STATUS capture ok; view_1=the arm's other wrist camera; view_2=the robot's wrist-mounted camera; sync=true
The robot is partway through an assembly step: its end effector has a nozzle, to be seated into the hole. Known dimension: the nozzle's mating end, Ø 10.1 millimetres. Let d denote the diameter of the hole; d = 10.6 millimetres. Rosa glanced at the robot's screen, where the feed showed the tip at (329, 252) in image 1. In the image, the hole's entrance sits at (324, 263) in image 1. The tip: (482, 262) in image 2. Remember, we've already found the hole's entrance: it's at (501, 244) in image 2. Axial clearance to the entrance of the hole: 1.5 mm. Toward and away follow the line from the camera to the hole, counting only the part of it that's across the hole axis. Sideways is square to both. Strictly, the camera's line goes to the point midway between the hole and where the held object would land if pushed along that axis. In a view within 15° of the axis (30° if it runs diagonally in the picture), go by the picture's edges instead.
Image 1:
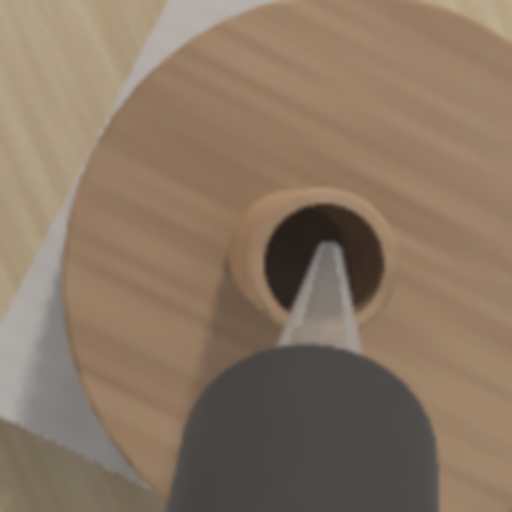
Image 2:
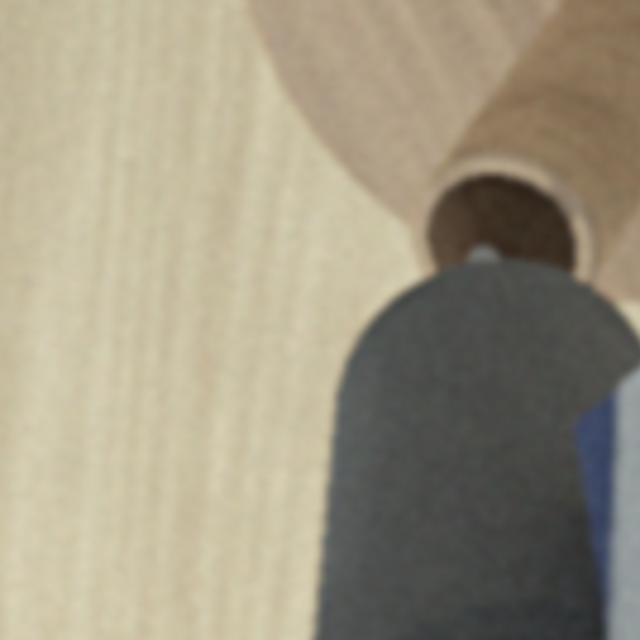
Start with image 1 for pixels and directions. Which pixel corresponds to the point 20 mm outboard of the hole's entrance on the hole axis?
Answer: (347, 271)
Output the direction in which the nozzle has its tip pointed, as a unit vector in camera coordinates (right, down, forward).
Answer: [0.00, -0.35, 0.94]
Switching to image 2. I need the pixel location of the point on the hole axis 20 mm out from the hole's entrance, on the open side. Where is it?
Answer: (405, 386)
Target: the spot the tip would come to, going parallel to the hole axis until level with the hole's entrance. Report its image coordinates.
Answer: (489, 252)
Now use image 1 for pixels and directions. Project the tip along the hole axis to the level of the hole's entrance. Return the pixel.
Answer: (327, 252)
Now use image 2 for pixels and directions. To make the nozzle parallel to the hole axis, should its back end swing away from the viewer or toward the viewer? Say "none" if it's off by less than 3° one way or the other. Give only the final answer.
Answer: Away
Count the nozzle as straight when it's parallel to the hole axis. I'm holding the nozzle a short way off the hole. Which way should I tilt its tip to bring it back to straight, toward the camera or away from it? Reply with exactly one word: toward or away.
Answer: toward
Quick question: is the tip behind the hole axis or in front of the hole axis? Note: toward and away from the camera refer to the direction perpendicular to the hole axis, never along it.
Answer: Behind
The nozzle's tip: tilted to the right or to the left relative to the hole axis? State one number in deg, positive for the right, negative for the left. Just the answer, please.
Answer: -9
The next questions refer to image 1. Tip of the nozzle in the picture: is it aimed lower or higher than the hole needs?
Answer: higher
